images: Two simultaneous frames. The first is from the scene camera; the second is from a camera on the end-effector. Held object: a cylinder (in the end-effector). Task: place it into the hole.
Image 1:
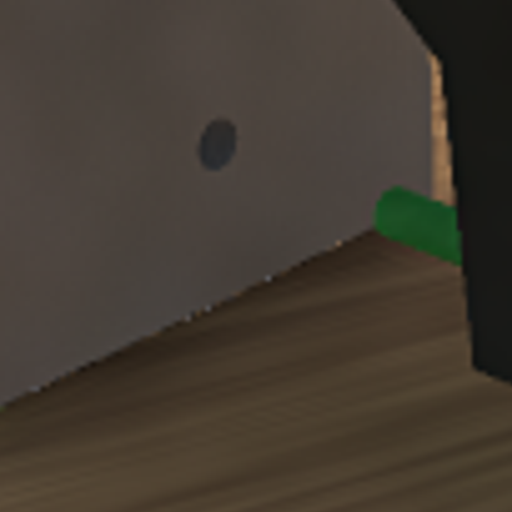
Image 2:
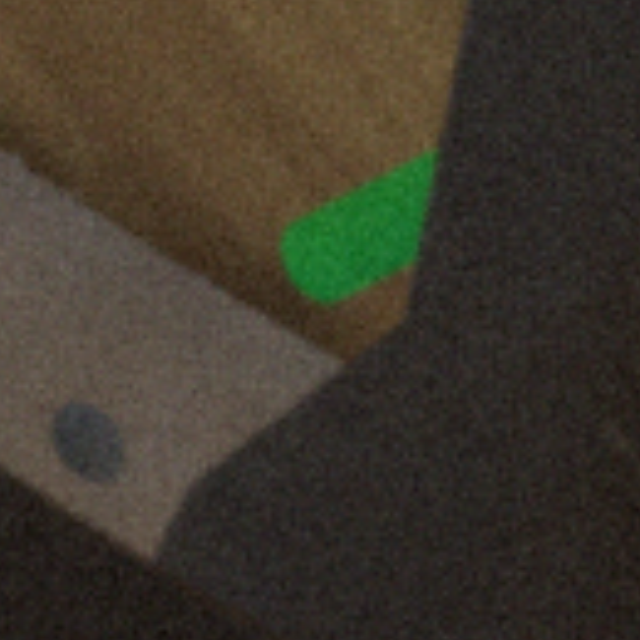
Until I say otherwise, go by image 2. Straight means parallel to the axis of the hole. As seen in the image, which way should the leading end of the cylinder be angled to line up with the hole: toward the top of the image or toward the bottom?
bottom

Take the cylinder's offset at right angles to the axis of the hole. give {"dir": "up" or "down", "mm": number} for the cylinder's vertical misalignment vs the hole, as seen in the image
{"dir": "up", "mm": 2}

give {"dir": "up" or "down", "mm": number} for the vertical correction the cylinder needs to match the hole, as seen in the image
{"dir": "down", "mm": 2}

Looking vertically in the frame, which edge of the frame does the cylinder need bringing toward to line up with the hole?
The bottom edge

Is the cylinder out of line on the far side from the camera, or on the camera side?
On the far side from the camera, 1 mm.

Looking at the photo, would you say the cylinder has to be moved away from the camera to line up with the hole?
No
